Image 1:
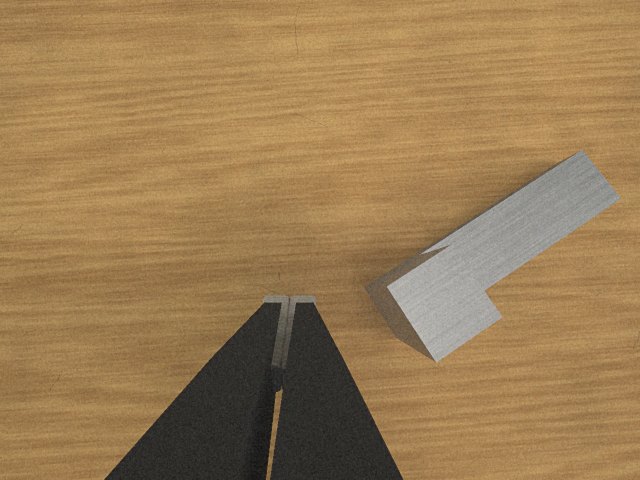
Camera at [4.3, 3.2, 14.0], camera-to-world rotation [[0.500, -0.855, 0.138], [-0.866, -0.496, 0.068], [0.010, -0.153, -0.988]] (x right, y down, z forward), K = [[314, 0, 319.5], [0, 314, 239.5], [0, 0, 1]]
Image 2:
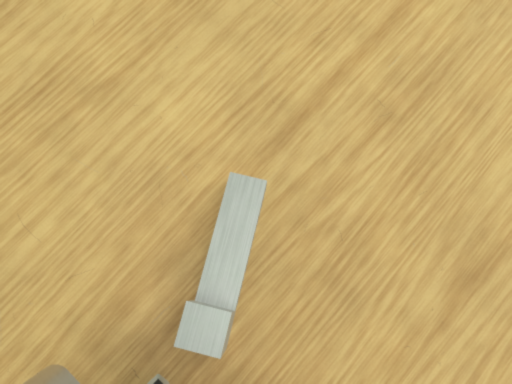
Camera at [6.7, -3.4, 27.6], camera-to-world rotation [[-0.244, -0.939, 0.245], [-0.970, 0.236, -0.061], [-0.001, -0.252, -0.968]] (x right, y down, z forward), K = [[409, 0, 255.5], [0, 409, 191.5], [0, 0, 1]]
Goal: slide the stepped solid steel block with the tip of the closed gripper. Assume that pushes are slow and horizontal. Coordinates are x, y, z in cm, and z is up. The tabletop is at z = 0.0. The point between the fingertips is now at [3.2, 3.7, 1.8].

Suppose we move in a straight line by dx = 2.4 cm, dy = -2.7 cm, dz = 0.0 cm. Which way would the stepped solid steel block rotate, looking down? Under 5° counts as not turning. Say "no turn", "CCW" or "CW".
no turn
